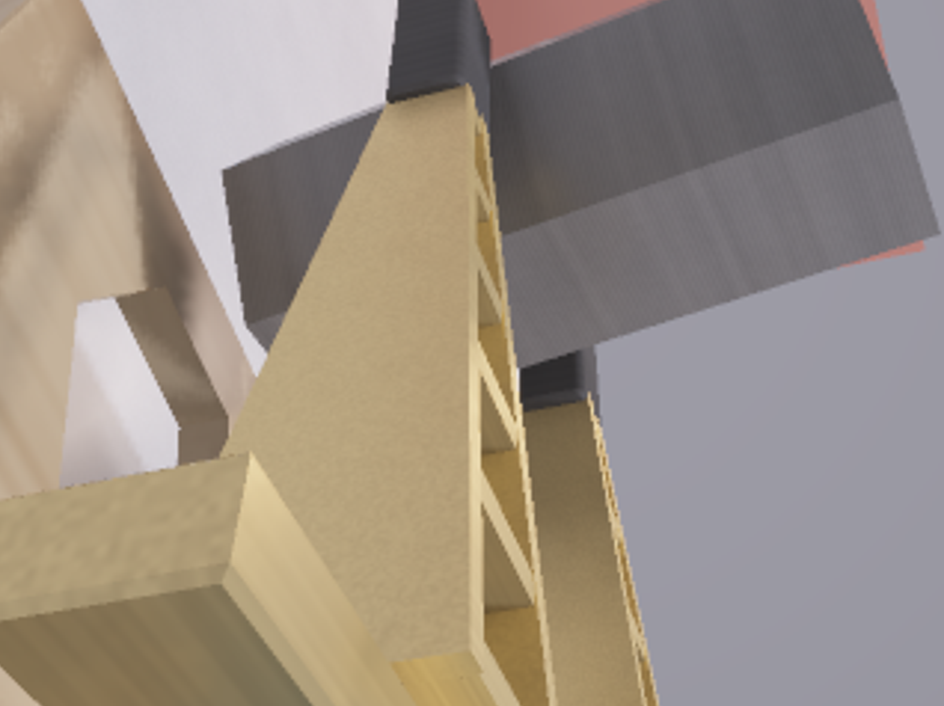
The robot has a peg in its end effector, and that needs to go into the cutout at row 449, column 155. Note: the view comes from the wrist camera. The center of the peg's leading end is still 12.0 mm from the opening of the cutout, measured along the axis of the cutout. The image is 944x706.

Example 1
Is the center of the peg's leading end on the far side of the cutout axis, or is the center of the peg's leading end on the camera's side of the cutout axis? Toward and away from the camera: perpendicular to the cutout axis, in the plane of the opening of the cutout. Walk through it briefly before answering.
Tip at (301, 279), cutout at (155, 449)
Gap along the axis ≈ 12.0 mm
Pushed straight in, it lands at (210, 299)
Its miss has a component of 80.3 px away from the camera
Scale that way ≈ 3.97 px/mm
Offset = 80.3 / 3.97 = 20.2 mm
Final answer: Far side

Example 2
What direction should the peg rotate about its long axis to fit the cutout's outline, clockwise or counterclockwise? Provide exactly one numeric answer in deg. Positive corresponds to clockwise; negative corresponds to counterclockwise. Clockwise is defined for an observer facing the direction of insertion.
11

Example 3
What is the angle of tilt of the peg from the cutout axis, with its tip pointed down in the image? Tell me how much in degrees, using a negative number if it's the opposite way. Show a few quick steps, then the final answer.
Tip at (301, 279)
50 mm back along its center line: (698, 139)
If it were straight, that would be at (715, 189)
The difference has a component of 50.6 px up in the image
At about 8.96 px/mm, that's 50.6 / 8.96 = 5.6 mm
Its back end leans asin(5.6 / 50) = 6° that way, so its tip points down in the image
Final answer: 6

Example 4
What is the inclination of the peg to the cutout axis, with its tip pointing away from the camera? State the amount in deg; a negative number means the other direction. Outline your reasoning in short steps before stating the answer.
If it were straight, the peg would be seen about 70° from end-on
It's seen about 67° from end-on
Its back end leans 70 - 67 = 3° towards the camera, so its tip points away from the camera
Final answer: 3
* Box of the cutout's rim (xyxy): [61, 288, 227, 631]
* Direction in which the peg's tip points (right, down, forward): [-0.91, 0.33, 0.24]
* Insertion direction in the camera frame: [-0.95, 0.22, 0.20]
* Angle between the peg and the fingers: 92°
